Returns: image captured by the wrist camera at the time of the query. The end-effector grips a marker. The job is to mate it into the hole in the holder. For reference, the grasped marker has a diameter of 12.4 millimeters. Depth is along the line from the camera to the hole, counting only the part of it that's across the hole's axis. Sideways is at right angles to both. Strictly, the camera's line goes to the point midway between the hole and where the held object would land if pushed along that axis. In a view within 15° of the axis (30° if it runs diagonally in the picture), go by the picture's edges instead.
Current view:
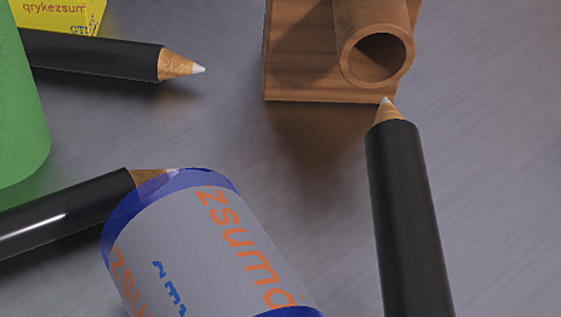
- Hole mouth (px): (376, 58)
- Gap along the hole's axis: 18.1 mm
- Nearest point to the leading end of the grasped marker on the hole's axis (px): (383, 102)

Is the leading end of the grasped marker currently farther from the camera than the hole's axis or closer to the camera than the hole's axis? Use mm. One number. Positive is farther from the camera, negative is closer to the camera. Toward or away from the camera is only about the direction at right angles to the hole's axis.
-1.0

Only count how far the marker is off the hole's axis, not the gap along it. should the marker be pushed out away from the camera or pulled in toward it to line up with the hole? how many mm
pushed out away from the camera, 1.0 mm
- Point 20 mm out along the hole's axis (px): (384, 107)

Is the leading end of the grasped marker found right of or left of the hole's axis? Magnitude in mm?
Right, 0.3 mm
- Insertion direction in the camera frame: [0.08, -0.80, 0.59]
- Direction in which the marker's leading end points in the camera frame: [0.08, -0.81, 0.59]
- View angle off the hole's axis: 35°
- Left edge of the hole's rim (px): (347, 65)
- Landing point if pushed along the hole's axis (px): (377, 54)
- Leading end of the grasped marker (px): (384, 99)
